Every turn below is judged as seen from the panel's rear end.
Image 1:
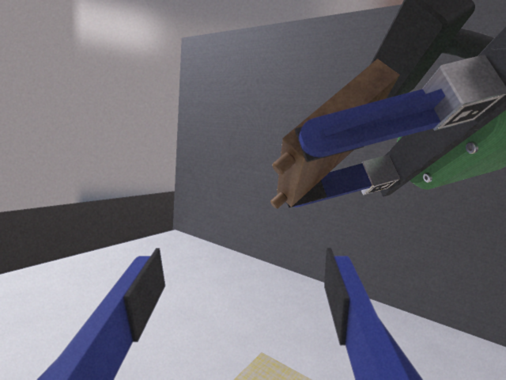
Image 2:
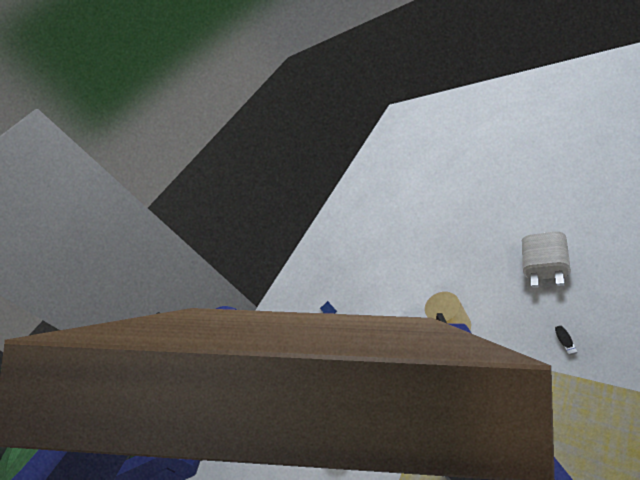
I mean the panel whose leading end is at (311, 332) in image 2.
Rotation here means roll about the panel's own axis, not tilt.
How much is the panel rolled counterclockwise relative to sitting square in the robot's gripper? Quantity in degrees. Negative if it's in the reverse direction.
-2
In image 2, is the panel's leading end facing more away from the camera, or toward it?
away
